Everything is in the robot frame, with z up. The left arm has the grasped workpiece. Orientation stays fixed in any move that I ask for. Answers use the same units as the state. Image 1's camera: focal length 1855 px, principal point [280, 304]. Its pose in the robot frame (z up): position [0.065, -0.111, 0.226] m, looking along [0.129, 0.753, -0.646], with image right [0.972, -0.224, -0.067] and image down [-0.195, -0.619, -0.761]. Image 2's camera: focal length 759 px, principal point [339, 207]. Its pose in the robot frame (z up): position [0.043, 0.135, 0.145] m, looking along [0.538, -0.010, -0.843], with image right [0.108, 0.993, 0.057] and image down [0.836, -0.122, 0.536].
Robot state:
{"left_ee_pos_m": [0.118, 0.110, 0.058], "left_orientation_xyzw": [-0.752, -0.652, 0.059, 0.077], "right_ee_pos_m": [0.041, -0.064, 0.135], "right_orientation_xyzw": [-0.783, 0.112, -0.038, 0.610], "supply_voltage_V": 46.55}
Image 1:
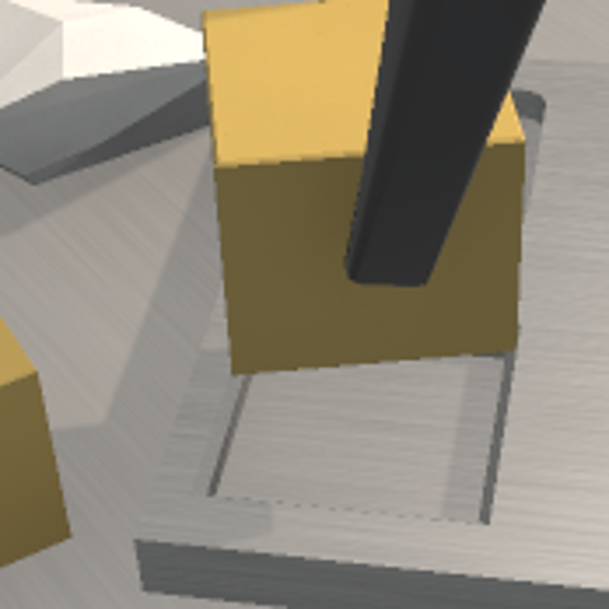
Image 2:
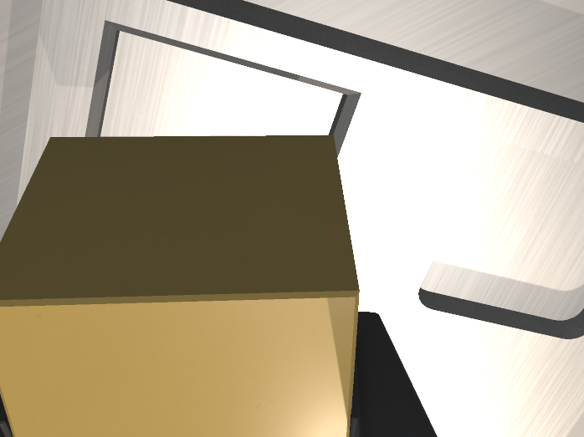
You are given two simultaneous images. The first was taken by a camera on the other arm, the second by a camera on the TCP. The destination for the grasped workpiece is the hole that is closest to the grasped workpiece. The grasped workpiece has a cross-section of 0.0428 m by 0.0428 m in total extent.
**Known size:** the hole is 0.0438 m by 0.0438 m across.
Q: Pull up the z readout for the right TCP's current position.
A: 0.135 m
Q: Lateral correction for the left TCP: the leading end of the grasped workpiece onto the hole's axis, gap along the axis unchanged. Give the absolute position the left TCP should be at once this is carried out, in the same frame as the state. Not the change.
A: [0.117, 0.109, 0.058]
